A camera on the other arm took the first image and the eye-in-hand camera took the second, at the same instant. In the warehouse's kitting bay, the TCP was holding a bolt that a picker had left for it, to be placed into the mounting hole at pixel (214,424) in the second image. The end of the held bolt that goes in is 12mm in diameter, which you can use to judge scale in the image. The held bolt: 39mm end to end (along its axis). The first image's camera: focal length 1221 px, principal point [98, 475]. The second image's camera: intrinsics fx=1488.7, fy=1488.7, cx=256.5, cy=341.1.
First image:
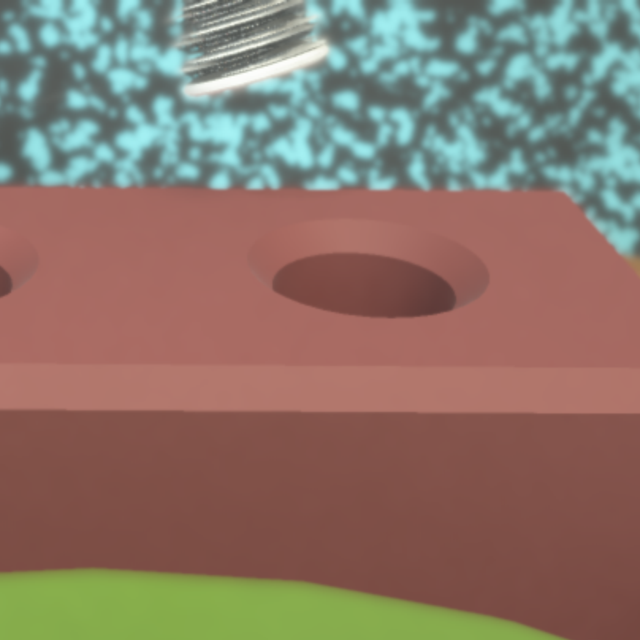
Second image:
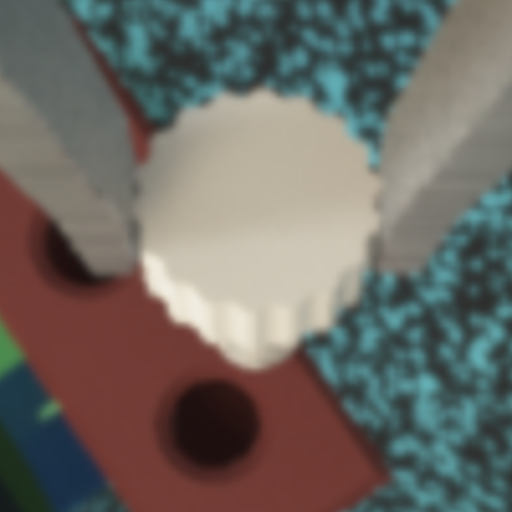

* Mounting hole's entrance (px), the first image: [366, 264]
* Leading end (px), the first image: [256, 76]
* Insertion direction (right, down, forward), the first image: [-0.01, 0.83, 0.56]
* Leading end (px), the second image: [257, 329]
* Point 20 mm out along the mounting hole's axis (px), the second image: [208, 428]
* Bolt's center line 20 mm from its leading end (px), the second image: [257, 269]
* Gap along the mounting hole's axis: 9.9 mm
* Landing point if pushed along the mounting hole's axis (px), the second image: [257, 332]
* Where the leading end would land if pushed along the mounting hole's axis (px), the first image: [246, 199]

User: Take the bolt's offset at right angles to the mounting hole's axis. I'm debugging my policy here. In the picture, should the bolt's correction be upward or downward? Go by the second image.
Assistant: Downward

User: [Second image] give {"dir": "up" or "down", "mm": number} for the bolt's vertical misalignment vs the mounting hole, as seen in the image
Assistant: {"dir": "up", "mm": 13.4}

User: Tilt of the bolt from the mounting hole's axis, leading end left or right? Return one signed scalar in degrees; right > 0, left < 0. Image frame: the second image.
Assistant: 0

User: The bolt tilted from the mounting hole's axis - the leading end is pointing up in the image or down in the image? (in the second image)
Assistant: Down

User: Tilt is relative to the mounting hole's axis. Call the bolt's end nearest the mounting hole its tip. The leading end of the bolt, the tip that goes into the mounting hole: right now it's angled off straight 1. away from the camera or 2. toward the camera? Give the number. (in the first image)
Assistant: 2
